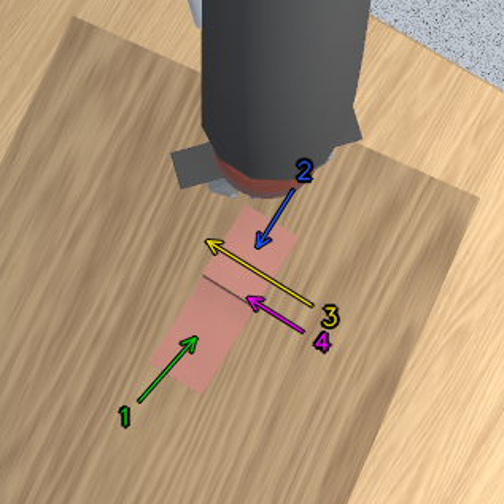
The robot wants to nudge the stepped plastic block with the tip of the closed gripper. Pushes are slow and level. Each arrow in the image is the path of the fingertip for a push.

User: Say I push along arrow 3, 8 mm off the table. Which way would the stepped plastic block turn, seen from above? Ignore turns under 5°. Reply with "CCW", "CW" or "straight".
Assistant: CCW

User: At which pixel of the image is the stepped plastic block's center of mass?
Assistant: [232, 287]

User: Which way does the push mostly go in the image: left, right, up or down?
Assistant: left

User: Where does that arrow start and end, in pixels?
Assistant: From [311, 305] to [207, 241]
